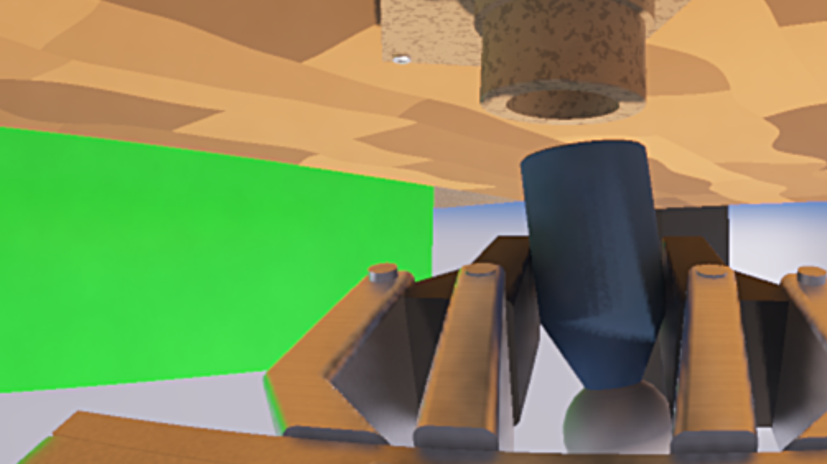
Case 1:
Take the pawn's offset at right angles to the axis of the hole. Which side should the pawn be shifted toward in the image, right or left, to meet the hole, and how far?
Left, 4 mm

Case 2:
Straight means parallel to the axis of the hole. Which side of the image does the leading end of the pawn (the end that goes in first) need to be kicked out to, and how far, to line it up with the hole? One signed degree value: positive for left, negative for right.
-7.9°

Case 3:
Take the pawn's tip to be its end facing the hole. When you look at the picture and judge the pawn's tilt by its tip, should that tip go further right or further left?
The tip should go further right.

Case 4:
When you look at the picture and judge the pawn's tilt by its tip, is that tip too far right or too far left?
The tip is too far left.

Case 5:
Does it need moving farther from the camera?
Yes.

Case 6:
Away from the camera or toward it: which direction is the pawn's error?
Toward the camera.

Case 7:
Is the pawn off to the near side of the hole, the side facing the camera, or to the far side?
near
